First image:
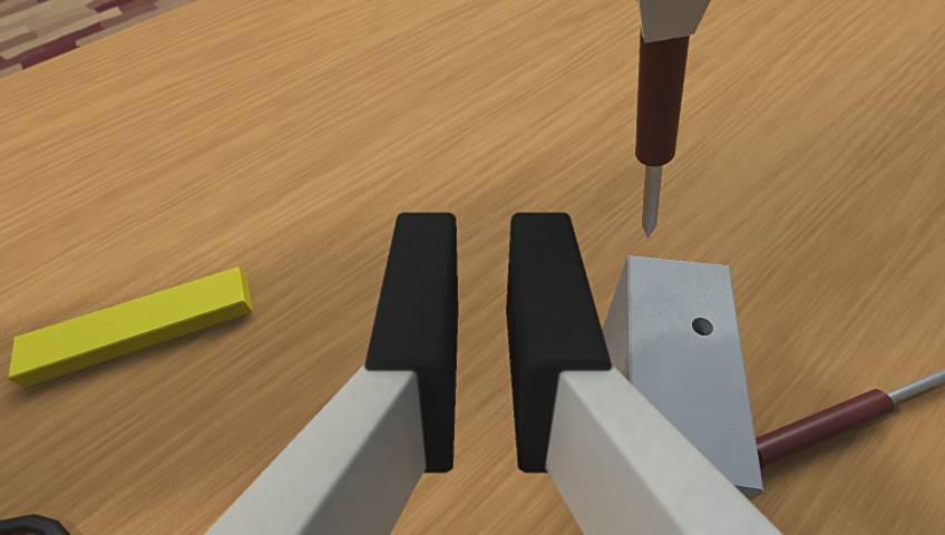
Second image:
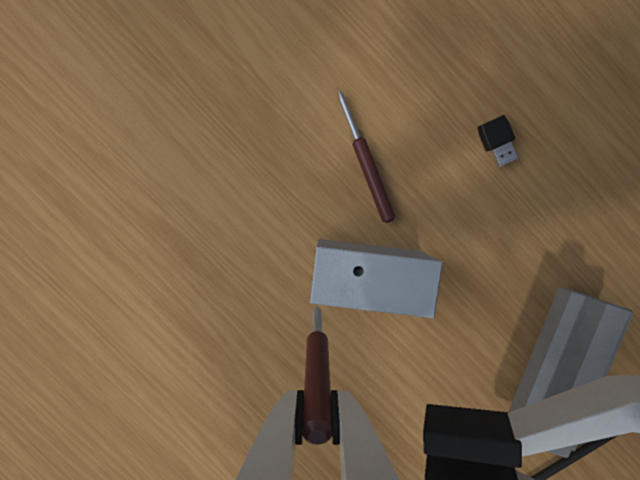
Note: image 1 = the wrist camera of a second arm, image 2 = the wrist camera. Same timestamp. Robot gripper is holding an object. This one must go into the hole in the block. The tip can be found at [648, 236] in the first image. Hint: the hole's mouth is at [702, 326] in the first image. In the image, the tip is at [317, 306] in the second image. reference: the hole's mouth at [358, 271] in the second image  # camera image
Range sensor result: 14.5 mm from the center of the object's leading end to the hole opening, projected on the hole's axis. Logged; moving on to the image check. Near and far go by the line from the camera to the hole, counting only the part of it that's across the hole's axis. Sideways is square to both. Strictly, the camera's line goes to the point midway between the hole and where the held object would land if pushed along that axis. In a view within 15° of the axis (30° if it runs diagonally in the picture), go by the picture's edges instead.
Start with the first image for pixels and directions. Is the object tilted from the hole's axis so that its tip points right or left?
right
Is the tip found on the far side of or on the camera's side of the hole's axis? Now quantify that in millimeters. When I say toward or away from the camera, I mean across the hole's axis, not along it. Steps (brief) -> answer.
Tip at [648, 236], hole at [702, 326]
Gap along the axis ≈ 14.5 mm
Pushed straight in, it lands at [637, 265]
Its miss has a component of 28.8 px away from the camera
Scale that way ≈ 2.64 px/mm
Offset = 28.8 / 2.64 = 10.9 mm
Answer: far side, 10.9 mm
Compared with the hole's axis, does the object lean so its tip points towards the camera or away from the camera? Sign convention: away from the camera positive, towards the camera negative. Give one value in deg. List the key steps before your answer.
Tip at [648, 236]
50 mm back along its center line: [659, 100]
If it were straight, that would be at [702, 93]
The difference has a component of 16.5 px towards the camera
At about 2.97 px/mm, that's 16.5 / 2.97 = 5.6 mm
Its back end leans asin(5.6 / 50) = 6° that way, so its tip points away from the camera
Answer: 6
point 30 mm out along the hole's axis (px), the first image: [741, 267]
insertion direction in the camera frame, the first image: [0.04, 0.58, 0.82]
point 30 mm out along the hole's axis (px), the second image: [363, 281]
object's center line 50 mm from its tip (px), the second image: [317, 361]
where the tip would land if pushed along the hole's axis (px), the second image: [317, 299]
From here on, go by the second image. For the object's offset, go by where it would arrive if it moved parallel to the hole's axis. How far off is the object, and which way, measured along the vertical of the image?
15.7 mm toward the bottom
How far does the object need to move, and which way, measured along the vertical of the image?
15.7 mm toward the top
